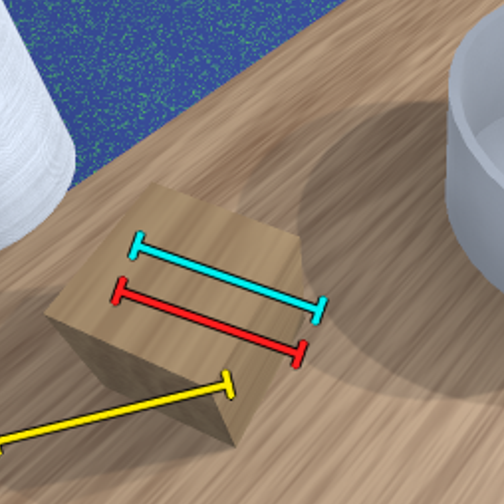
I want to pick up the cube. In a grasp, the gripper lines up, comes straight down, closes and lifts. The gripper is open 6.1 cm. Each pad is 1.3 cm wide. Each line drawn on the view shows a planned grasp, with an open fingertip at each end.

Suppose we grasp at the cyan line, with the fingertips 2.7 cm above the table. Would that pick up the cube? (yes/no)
yes
